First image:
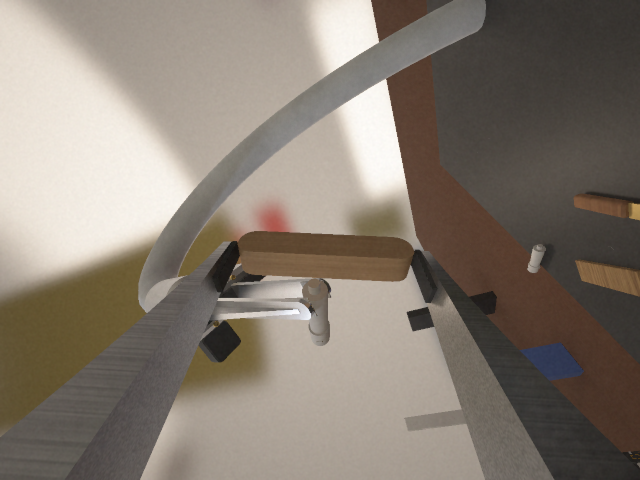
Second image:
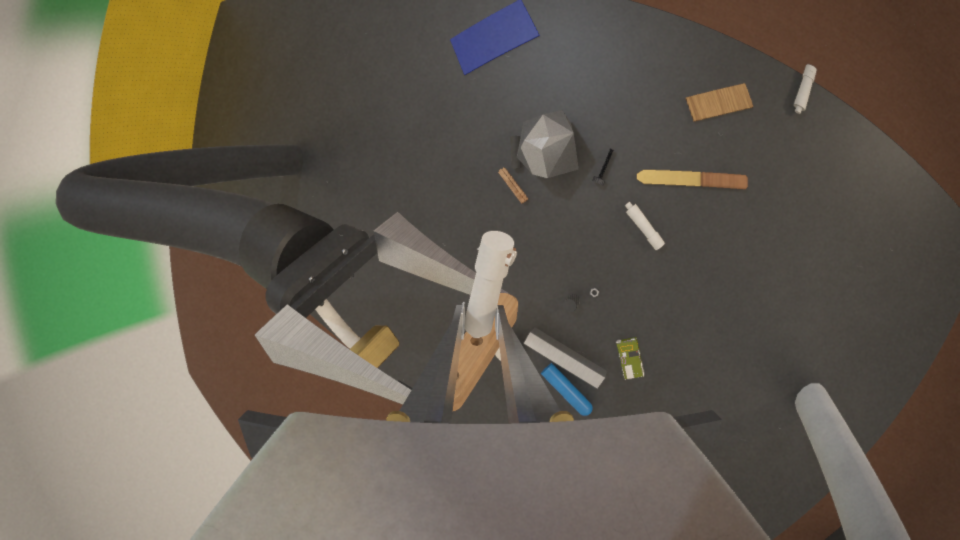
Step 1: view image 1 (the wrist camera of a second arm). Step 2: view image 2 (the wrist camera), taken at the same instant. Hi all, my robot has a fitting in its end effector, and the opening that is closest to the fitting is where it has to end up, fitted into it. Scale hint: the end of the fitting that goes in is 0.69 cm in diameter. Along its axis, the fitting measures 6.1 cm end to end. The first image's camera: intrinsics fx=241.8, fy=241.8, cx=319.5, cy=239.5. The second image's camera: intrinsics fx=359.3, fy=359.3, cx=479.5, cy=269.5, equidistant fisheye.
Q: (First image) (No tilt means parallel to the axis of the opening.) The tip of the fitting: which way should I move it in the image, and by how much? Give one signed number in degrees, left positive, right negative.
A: -5°

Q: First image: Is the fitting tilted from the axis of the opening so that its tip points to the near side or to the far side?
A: near side

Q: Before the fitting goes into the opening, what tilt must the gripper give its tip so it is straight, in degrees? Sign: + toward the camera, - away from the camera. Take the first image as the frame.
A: -8°

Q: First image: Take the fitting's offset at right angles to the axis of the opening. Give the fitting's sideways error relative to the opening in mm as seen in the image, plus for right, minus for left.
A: -3.6 mm

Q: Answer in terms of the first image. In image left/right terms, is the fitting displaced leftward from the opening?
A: Yes

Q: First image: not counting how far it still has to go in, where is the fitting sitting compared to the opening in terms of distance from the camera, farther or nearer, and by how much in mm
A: farther, 1.9 mm
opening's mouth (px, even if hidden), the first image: [321, 268]
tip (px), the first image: [313, 283]
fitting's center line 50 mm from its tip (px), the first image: [319, 328]
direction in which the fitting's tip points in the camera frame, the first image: [-0.06, -0.75, -0.66]
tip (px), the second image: [476, 333]
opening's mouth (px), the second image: [476, 340]
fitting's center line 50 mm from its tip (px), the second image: [493, 261]
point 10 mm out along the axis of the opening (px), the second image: [476, 329]
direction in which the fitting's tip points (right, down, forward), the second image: [-0.16, 0.74, 0.66]
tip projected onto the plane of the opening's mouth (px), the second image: [476, 346]
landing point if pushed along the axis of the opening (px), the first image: [314, 266]

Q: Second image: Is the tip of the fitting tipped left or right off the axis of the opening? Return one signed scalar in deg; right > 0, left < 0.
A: -9

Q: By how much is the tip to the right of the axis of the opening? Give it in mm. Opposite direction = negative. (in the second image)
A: -0.3

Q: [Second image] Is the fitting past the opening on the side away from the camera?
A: No
